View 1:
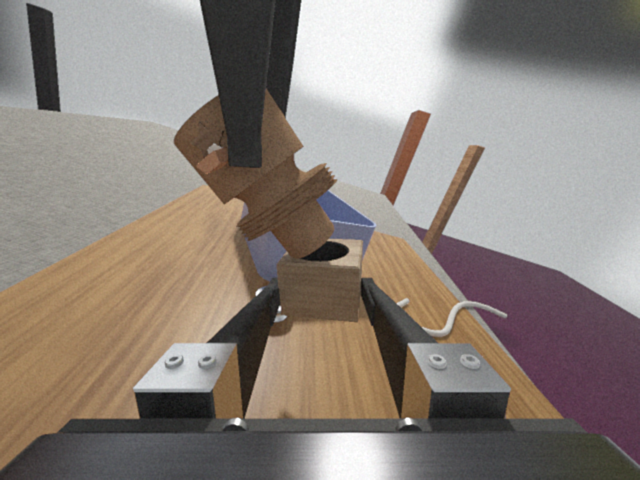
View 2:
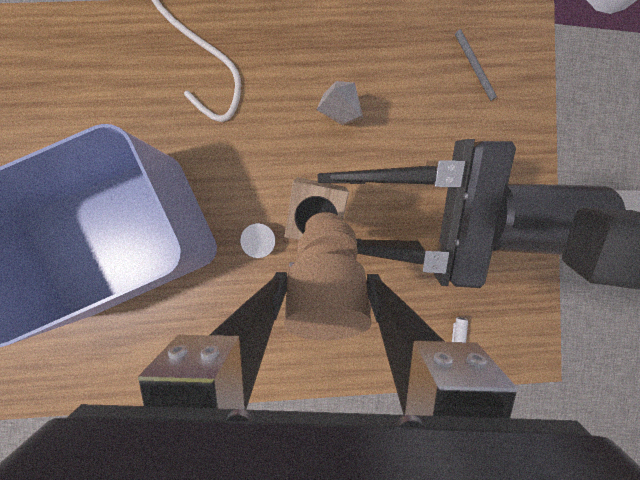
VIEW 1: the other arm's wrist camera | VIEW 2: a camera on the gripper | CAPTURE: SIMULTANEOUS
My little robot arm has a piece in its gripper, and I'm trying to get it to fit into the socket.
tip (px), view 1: (313, 242)
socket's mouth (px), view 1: (321, 250)
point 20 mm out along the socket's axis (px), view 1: (320, 215)
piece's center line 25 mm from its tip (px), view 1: (285, 203)
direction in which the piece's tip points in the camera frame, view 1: [0.56, 0.76, 0.32]
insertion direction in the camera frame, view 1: [0.02, 0.93, 0.36]
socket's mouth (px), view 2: (316, 217)
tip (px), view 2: (325, 225)
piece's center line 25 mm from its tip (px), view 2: (326, 254)
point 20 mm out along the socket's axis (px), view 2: (315, 224)
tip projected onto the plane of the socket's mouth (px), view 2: (325, 223)
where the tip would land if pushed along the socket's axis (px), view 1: (313, 254)

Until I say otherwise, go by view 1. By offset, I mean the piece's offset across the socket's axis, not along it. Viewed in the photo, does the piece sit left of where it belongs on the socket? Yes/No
Yes

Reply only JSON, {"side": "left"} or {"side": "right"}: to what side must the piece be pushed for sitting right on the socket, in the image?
{"side": "right"}

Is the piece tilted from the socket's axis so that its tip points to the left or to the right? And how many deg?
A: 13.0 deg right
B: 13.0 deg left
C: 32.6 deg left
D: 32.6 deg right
D

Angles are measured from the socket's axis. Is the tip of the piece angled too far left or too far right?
Too far right

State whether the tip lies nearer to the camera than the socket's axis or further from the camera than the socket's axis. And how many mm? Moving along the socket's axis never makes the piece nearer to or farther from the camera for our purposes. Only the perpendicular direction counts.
nearer, 7 mm

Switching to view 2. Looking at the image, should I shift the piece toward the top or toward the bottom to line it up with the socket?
Shift it toward the top of the image.

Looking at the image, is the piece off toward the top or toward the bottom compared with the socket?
It's off toward the bottom of the image.
